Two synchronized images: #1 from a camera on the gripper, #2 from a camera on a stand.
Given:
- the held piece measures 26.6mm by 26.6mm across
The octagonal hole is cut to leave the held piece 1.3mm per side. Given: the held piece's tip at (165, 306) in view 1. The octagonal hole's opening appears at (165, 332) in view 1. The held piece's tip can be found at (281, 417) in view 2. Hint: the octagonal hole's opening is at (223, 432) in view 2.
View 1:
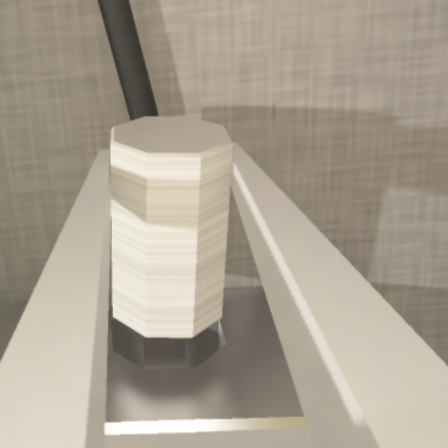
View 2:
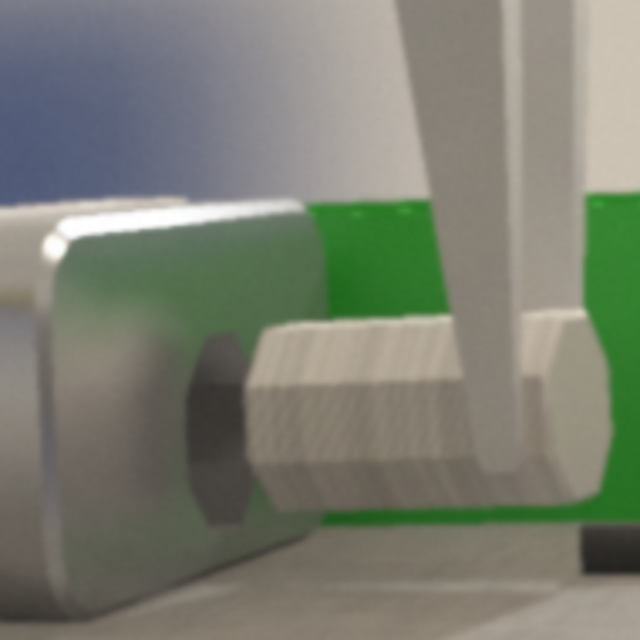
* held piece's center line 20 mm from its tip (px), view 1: (167, 236)
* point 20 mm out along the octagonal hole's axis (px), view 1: (162, 265)
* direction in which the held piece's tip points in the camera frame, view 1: [0.02, 0.93, 0.38]
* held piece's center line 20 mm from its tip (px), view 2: (407, 412)
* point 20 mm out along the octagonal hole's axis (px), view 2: (351, 431)
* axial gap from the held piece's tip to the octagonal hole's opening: 9.3 mm
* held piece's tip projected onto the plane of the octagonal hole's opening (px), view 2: (222, 417)
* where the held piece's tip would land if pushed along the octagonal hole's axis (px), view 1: (167, 337)

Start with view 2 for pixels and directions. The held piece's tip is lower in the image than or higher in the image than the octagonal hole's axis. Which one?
higher

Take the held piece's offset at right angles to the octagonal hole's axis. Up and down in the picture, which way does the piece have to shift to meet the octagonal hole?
Down

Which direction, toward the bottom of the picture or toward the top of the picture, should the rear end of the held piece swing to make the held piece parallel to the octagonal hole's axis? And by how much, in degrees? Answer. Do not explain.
1° down

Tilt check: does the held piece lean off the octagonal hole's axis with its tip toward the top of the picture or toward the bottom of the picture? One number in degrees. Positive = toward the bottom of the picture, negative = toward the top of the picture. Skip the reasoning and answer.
1

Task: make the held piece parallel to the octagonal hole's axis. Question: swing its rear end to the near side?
no

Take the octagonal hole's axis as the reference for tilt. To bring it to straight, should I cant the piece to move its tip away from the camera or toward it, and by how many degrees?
Tip toward the camera, 3°

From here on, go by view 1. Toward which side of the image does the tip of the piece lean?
Left

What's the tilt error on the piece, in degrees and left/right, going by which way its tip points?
3° left

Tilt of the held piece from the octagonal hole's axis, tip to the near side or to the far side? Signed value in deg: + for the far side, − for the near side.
2
